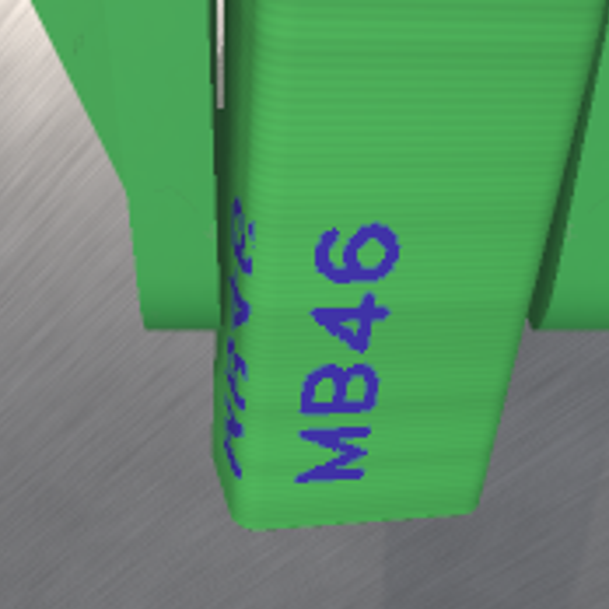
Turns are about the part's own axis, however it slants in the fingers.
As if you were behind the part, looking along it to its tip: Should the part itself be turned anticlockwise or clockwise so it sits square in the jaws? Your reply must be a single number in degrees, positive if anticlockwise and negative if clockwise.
-12.2

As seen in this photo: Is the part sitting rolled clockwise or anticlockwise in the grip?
anticlockwise

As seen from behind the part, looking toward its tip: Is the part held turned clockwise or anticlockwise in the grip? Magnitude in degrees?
12.2 deg anticlockwise

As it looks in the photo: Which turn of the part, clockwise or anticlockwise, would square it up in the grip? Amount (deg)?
12.2 deg clockwise
